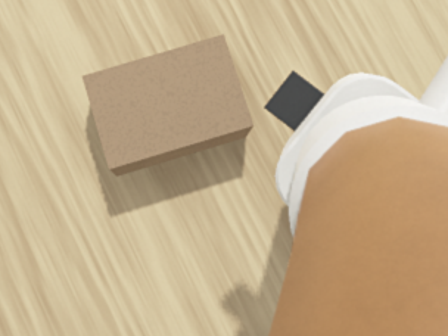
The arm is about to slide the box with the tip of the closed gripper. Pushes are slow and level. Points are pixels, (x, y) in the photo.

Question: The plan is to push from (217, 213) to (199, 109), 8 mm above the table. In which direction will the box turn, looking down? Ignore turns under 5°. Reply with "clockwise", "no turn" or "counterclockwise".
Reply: counterclockwise
